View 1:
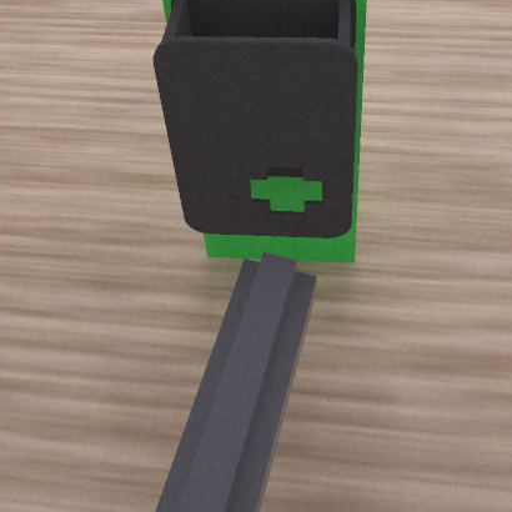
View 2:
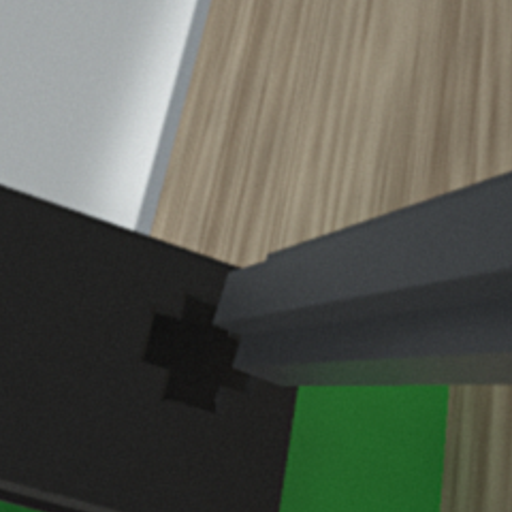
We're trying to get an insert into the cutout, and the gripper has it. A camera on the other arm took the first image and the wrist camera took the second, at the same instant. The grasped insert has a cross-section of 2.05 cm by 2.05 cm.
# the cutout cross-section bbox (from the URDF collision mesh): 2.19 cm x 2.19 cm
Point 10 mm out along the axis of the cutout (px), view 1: (283, 221)
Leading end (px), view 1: (280, 276)
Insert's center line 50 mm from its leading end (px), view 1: (222, 466)
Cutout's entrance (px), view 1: (286, 194)
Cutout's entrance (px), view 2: (202, 351)
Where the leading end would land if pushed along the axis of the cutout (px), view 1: (286, 201)

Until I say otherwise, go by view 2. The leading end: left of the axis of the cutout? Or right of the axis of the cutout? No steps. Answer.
Right

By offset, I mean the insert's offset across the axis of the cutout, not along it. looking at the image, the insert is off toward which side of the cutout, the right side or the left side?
the right side
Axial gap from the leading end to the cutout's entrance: 26 mm

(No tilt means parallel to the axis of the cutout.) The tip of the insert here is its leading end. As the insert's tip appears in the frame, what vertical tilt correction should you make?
Tip tilted down

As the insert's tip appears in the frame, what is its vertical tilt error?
Tip tilted up
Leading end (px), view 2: (273, 319)
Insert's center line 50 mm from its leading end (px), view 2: (449, 289)
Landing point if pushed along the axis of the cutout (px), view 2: (217, 355)
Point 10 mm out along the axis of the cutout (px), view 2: (221, 338)

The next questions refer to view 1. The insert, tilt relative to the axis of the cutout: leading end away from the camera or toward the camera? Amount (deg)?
Toward, 3.4 degrees
